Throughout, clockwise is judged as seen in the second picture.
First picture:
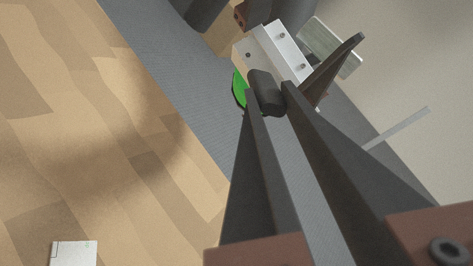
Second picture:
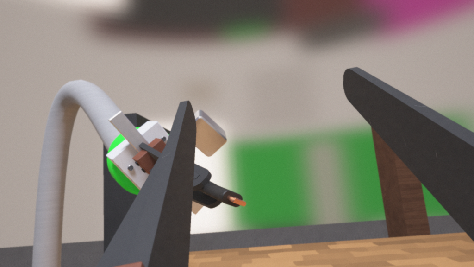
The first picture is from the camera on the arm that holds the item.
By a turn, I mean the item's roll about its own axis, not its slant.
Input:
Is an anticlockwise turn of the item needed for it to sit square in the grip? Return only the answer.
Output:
No
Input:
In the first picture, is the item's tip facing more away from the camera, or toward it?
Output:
Away
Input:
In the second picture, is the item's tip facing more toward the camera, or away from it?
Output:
Toward
